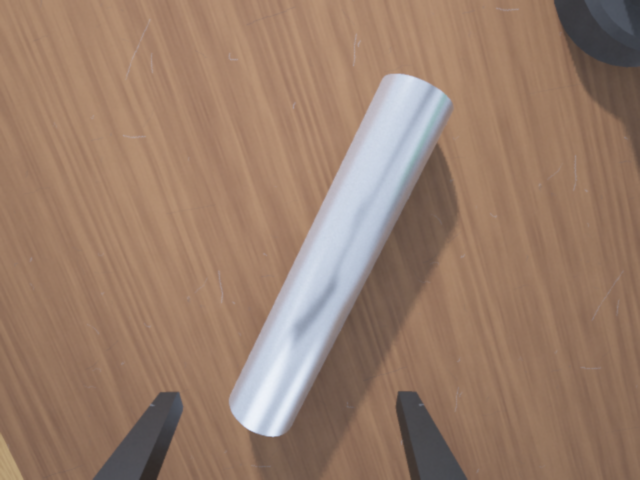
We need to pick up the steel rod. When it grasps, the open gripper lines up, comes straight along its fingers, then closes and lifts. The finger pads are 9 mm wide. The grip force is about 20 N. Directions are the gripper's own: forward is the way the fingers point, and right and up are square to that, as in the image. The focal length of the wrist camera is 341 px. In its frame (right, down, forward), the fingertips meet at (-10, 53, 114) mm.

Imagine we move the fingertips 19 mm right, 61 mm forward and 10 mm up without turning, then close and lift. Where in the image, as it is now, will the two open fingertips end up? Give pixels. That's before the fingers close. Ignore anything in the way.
(262, 273) and (412, 273)

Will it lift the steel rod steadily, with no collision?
No.
